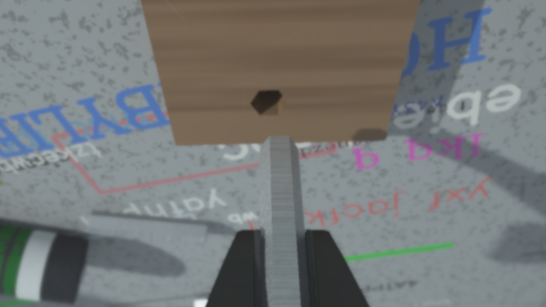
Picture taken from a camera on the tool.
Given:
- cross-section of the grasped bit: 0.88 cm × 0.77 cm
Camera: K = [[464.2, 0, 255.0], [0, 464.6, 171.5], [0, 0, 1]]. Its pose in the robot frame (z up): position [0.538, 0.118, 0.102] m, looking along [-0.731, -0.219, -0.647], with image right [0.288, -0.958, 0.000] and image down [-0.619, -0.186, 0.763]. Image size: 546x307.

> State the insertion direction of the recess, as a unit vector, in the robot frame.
[0.00, 0.00, -1.00]
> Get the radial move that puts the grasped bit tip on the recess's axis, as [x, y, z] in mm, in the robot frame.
[-1.4, 1.6, 0.0]
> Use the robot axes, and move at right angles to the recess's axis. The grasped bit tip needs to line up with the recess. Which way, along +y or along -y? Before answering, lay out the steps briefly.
Move right ≈ -2.0 mm, along [0.34, -0.94, 0.00]
Move to the far side ≈ 0.8 mm, along [-0.94, -0.34, 0.00]
y: -2.0 × -0.94 + 0.8 × -0.34 = 1.6 mm
Answer: +y
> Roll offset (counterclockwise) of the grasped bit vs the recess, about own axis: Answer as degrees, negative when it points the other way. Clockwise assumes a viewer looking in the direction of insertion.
-2
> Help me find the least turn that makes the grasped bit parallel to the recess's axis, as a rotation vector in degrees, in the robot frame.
[0, 0, 0]
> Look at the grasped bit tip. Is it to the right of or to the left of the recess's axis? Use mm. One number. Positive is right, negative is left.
2.0
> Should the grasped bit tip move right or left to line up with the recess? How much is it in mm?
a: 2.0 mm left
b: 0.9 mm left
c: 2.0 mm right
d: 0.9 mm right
a
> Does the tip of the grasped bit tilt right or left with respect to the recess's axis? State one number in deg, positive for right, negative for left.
0
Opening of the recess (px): (268, 103)
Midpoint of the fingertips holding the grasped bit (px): (282, 234)
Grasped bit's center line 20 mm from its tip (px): (281, 218)
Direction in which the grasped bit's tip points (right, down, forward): [0.00, -0.76, 0.65]
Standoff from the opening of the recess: 15.8 mm
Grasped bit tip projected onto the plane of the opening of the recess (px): (276, 100)
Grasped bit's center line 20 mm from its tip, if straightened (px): (281, 218)
